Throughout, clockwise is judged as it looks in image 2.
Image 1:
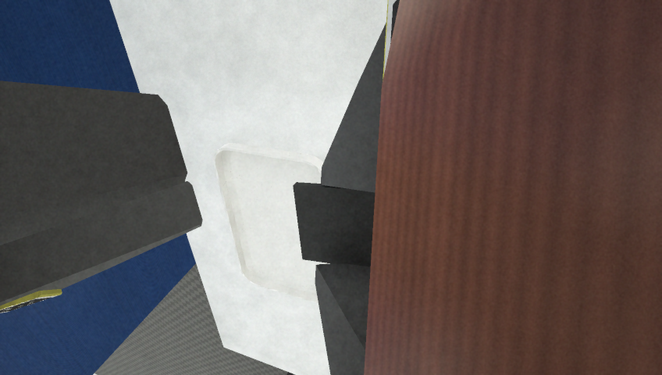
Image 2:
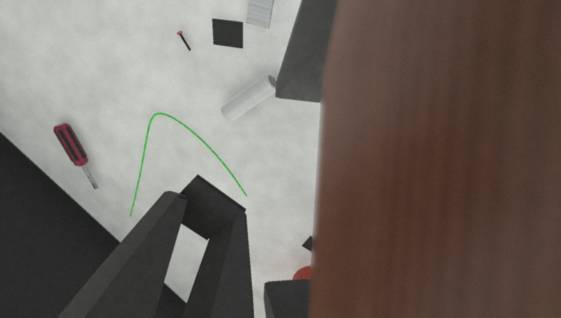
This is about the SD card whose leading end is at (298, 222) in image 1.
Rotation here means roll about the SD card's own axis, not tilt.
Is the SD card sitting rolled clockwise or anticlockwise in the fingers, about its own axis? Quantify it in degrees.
23.8° clockwise

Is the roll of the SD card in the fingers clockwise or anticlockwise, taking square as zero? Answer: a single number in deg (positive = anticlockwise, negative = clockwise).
-23.8
